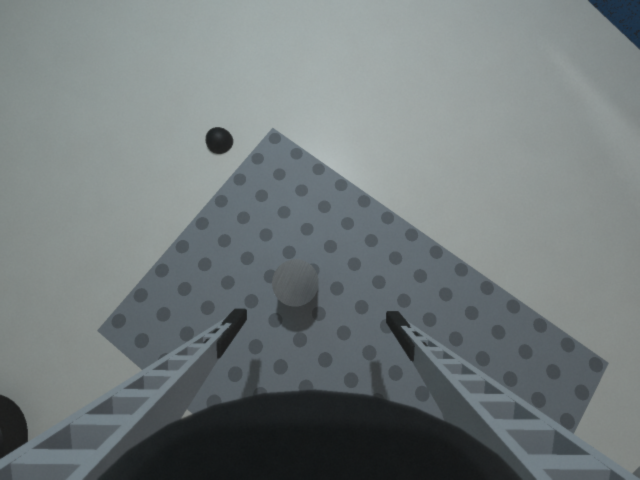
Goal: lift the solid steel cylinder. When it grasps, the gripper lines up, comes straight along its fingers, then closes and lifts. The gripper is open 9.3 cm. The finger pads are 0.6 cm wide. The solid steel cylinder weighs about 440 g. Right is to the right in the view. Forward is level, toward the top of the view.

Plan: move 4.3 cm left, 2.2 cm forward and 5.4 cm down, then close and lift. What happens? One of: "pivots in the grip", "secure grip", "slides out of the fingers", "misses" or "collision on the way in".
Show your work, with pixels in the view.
Open fingertips: [218, 281] and [320, 282]
Their height above the table: 3.0 cm
Way in: clear.
The fingers overlap it by 1.8 cm from their tips.
Width at the pads: 3.9 cm
Once gripped, the pads press on it head-on.
Weight: about 440 g
Center of mass: [297, 282]
The pads can hold that.
Answer: secure grip

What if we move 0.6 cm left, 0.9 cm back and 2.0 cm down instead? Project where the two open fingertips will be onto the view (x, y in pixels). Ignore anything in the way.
[246, 323] and [371, 325]

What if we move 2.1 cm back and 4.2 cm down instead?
[260, 333] and [372, 334]

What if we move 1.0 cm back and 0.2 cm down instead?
[247, 329] and [385, 331]

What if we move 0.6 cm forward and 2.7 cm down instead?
[257, 302] and [375, 303]
